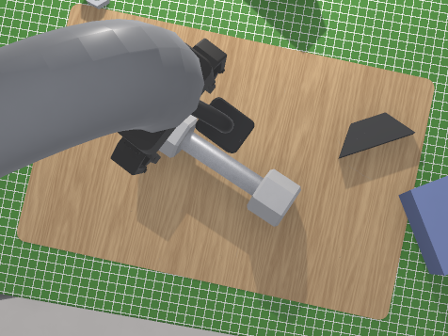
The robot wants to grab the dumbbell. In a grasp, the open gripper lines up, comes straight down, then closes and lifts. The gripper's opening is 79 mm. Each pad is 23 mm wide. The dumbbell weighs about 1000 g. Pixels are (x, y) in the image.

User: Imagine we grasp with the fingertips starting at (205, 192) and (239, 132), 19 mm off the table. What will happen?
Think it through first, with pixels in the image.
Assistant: Way in: clear.
The fingers overlap it by 17 mm from their tips.
Width at the pads: 25 mm
Once gripped, the pads press on it head-on.
Weight: about 1000 g
Center of mass: (222, 163), 0 mm horizontally from the middle of where it's gripped
The pads can hold that.
Answer: It's held firmly, and lifts cleanly.
